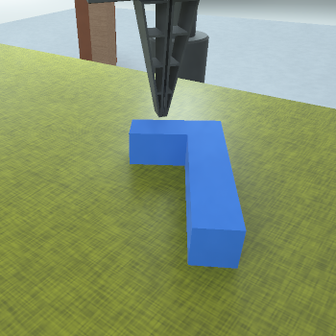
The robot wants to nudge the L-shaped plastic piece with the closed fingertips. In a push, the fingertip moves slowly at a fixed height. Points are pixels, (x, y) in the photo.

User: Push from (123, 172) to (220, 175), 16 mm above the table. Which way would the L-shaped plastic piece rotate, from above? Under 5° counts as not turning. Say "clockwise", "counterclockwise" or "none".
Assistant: counterclockwise
